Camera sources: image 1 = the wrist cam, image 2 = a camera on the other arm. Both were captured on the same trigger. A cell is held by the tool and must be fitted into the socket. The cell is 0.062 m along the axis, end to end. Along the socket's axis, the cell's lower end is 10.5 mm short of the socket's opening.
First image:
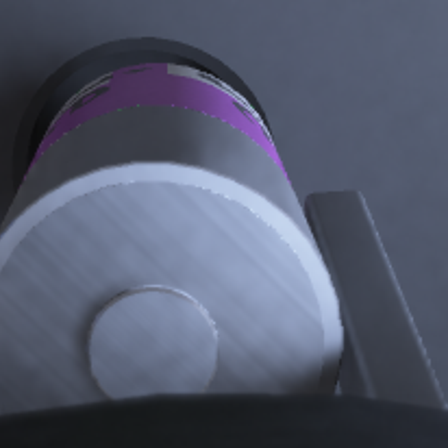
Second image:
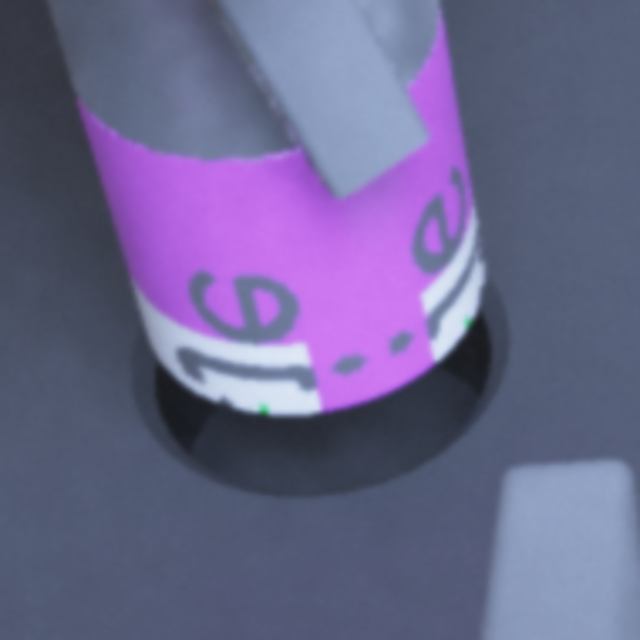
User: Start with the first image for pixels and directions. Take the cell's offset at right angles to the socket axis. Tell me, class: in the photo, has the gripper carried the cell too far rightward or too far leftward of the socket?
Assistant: It has carried it too far rightward.
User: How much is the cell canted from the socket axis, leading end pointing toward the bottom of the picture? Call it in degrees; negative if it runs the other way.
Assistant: -1
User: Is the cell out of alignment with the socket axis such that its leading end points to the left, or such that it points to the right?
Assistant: Right
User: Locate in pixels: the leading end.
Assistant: (157,183)
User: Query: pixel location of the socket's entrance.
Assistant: (143,169)
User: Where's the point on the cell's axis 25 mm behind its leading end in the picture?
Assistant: (155,234)
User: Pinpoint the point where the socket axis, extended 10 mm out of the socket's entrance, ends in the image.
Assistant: (144,184)
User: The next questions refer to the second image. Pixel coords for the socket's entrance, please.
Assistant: (320,349)
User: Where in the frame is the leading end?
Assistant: (314,287)
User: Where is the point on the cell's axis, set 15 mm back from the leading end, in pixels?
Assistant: (288,176)
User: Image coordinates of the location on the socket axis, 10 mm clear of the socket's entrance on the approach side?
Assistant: (307,281)
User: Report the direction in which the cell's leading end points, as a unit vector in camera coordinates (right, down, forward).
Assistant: [0.05, 0.68, 0.73]
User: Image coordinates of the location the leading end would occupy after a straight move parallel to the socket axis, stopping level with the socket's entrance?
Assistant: (328,359)
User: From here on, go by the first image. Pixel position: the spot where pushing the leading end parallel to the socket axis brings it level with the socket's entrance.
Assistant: (155,168)
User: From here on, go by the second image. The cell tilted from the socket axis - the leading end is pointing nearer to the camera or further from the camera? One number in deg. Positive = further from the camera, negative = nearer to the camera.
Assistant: -1
